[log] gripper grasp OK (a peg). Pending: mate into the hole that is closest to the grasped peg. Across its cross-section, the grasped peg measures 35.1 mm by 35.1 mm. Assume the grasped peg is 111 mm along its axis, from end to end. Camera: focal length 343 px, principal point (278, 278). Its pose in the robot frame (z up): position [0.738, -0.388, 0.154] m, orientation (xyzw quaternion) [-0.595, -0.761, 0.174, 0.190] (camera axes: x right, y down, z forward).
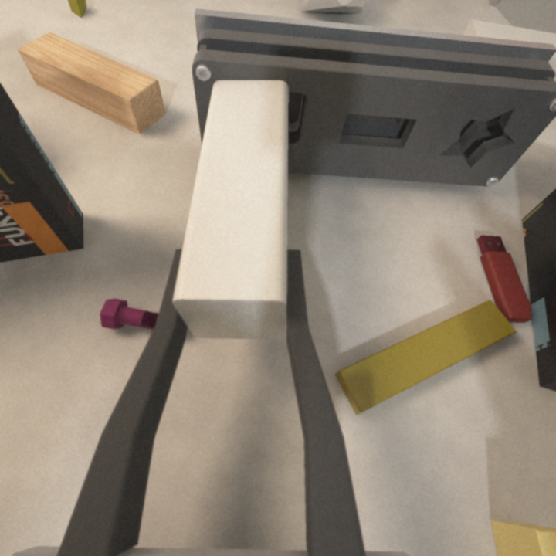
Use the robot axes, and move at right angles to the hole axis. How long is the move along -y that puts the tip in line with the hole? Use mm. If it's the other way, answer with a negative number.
-8.3
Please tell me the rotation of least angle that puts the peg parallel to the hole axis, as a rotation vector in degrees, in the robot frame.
[0, 0, 0]
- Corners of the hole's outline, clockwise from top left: (233, 87), (308, 93), (298, 153), (235, 149)
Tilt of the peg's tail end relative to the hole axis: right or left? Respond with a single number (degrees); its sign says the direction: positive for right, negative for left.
0
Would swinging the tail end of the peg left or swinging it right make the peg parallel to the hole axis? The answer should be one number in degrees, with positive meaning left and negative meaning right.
0
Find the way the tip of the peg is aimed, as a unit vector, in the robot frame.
[-0.98, -0.20, 0.01]
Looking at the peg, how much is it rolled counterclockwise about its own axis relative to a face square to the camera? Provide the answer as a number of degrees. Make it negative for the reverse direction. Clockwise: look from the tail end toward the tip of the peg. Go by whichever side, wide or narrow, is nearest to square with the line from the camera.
9
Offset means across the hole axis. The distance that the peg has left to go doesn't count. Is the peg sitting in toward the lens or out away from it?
in
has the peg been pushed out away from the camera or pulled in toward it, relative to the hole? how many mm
pulled in toward the camera, 4.3 mm
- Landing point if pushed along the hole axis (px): (252, 114)
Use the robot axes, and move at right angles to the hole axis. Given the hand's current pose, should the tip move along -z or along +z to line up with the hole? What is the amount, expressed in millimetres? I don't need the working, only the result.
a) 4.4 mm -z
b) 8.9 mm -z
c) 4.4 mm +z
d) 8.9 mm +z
a
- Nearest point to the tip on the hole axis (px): (269, 123)
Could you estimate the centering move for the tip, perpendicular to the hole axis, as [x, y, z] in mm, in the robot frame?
[-1.8, 8.3, -4.4]
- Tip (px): (252, 114)
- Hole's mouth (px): (269, 123)
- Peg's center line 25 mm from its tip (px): (249, 149)
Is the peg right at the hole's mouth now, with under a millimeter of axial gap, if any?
Yes
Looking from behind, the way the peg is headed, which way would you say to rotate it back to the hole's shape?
Clockwise.
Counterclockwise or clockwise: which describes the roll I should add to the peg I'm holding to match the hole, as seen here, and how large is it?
Clockwise, 5°.
